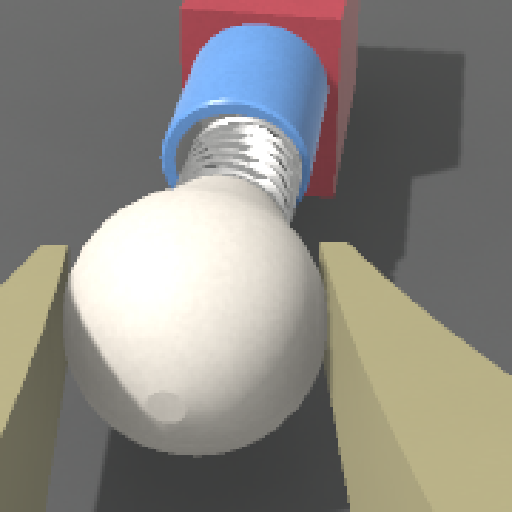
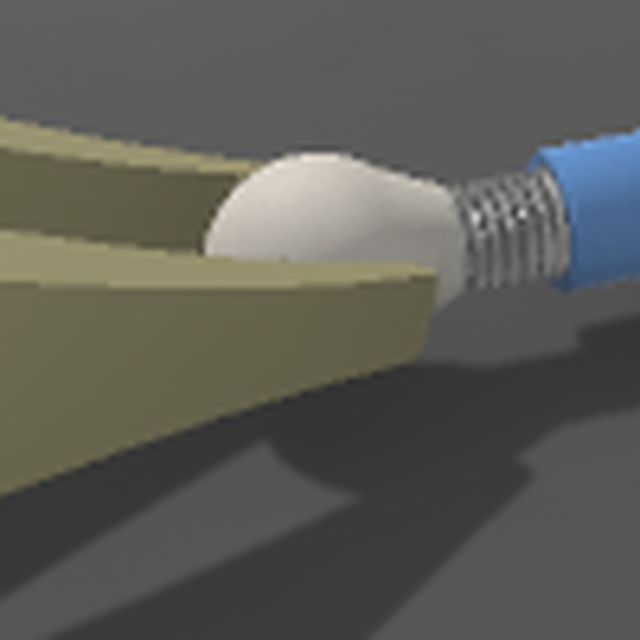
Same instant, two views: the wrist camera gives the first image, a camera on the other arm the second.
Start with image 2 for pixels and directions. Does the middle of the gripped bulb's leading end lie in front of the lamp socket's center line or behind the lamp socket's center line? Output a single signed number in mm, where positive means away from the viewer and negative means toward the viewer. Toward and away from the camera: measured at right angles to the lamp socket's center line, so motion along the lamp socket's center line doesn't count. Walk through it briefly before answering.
Image 2: leading end at [551, 221], lamp socket at [549, 221]
Image 1: leading end at [246, 163], lamp socket at [234, 166]
Let g be the gap along the axis, d the offset away from image 2's camera, and s the offset downward in image 2
s ≈ 0.1 mm
In image 2 it looks -0.2 mm out along the axis: 0.95 g + 0.31 d = -0.2
In image 1 it looks 1.2 mm across the axis (right is positive): -0.72 d + 0.69 s = 1.2
Solving: g = 0.3 mm, d = -1.6 mm
Answer: -1.6
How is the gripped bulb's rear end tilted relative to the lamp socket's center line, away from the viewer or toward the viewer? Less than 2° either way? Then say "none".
none
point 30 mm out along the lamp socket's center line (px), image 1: [188, 320]
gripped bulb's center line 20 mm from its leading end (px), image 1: [214, 260]
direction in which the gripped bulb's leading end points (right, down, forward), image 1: [0.20, -0.49, 0.84]
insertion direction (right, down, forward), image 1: [0.18, -0.50, 0.85]
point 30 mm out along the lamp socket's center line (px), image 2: [319, 266]
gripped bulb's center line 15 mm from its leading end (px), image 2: [437, 242]
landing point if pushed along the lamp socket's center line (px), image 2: [553, 221]
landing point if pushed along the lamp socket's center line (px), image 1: [246, 162]
